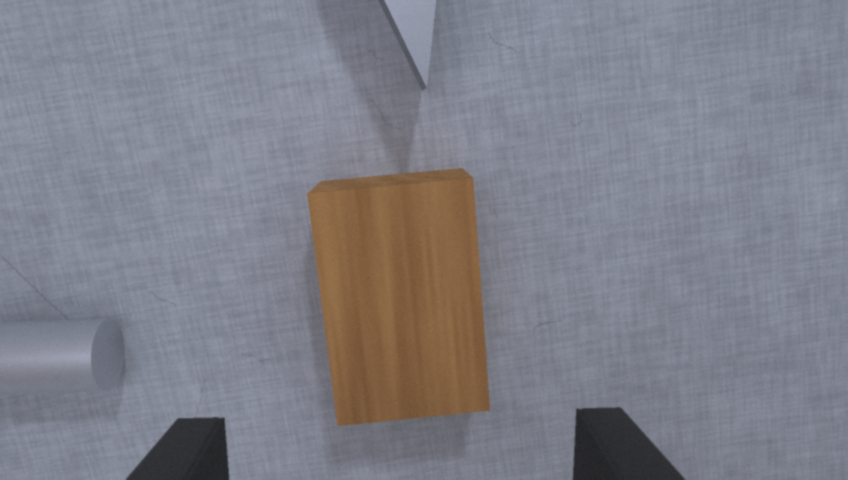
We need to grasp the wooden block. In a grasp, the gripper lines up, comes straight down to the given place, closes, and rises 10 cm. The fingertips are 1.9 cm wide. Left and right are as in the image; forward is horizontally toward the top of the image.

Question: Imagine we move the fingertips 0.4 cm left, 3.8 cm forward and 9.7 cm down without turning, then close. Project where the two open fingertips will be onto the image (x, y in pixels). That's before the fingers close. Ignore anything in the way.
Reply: (294, 170) and (476, 168)

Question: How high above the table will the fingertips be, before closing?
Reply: 0.6 cm

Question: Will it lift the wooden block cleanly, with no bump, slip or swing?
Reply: Yes.
